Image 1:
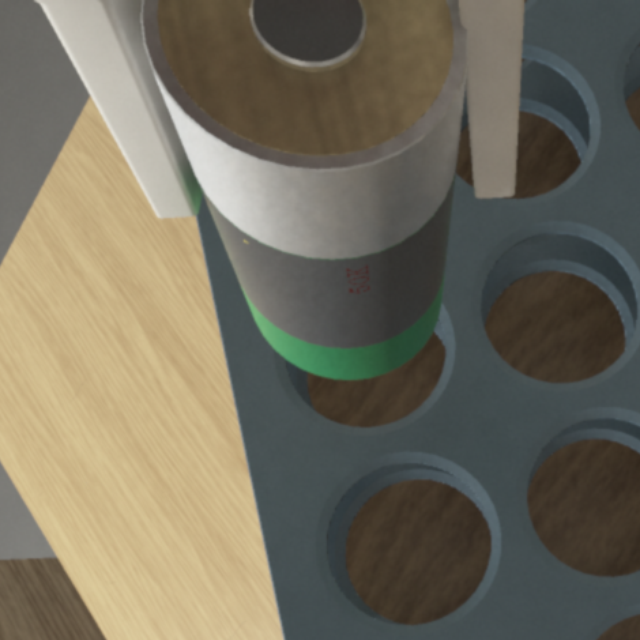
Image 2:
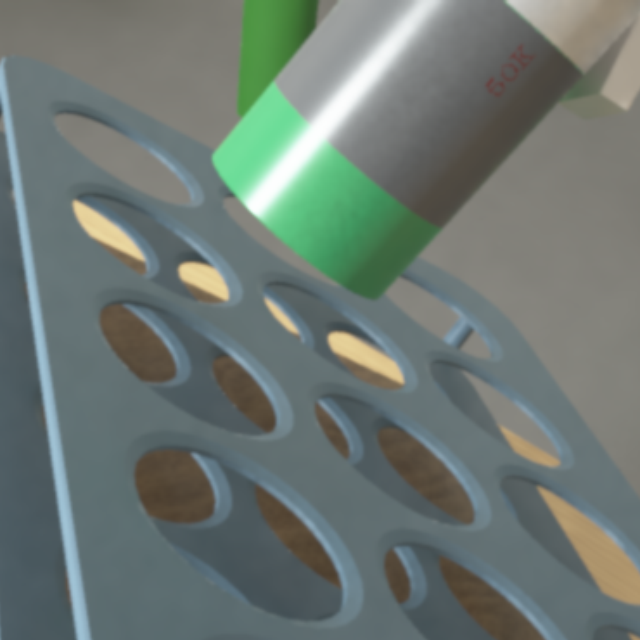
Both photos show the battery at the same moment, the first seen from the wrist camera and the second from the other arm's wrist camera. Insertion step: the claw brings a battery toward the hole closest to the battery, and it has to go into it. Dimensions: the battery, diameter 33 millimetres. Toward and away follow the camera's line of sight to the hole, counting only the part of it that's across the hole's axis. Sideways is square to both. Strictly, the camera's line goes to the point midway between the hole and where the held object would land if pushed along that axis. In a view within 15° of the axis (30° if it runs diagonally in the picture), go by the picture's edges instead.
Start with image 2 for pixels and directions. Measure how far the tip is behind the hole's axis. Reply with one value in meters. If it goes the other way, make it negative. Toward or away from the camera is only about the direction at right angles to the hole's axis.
0.001
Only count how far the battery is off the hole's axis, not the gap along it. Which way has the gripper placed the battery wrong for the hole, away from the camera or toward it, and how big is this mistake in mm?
Away from the camera, 1 mm.
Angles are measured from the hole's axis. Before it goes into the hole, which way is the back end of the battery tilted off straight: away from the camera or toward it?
The back end is tilted 5° away from the camera.
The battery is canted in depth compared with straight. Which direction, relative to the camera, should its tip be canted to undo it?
Away from the camera
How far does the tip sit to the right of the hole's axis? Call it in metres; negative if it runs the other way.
0.001
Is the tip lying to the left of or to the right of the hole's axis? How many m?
right, 0.001 m
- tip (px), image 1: [347, 291]
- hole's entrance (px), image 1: [364, 347]
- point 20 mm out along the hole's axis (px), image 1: [345, 310]
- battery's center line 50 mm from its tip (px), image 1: [320, 96]
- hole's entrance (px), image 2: [194, 361]
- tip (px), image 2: [295, 227]
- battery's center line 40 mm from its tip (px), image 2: [482, 12]
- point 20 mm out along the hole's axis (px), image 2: [262, 259]
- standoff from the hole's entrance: 0.027 m
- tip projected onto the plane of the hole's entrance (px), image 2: [202, 363]
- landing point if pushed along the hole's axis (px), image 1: [372, 343]
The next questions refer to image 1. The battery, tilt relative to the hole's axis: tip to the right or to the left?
left
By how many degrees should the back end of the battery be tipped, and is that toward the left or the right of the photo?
8°, toward the left.
